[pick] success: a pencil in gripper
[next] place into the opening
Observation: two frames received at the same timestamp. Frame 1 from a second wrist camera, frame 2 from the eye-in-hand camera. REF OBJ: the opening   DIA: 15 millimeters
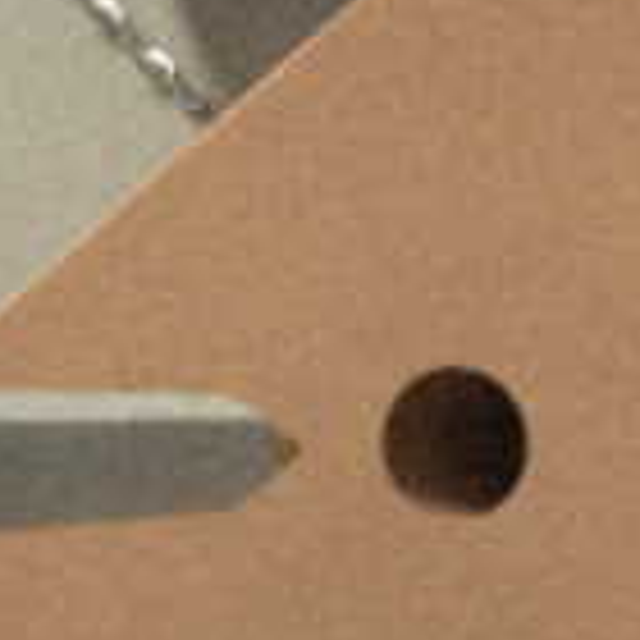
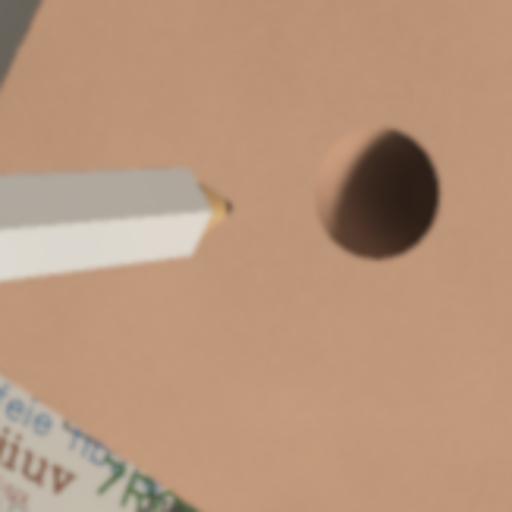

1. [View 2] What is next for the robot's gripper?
It's lined up and straight, so slide it straight in.
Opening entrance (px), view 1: (454, 443)
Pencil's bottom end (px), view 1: (295, 450)
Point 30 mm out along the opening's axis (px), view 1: (338, 456)
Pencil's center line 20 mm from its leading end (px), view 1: (190, 453)
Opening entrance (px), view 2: (376, 193)
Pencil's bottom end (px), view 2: (228, 206)
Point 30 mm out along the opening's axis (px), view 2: (273, 194)
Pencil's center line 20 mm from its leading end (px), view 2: (133, 214)
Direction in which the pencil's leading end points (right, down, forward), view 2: [0.38, -0.03, 0.93]
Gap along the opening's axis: 40.7 mm
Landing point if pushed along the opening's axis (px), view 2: (375, 203)
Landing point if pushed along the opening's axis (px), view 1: (459, 434)

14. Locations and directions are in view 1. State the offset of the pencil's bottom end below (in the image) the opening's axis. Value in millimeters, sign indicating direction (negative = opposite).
-0.9
